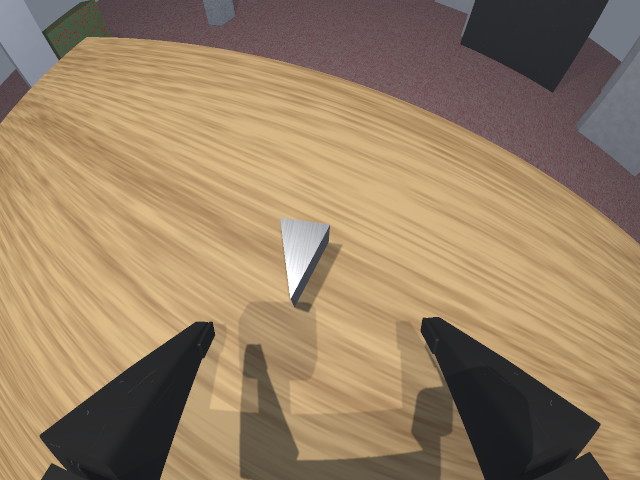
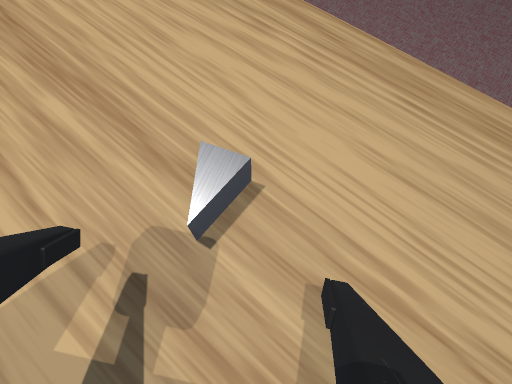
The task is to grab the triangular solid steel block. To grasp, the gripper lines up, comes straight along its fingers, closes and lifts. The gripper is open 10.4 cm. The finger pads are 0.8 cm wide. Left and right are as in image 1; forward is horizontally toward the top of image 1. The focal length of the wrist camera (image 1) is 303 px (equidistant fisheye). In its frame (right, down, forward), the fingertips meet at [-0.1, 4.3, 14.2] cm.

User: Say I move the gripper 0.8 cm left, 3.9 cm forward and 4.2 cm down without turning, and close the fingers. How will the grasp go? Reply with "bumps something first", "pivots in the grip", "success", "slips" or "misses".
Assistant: success

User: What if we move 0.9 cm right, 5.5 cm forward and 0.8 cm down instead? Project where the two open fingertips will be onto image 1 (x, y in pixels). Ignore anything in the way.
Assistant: [242, 234] and [421, 231]

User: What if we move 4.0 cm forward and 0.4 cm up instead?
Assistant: [219, 252] and [416, 248]
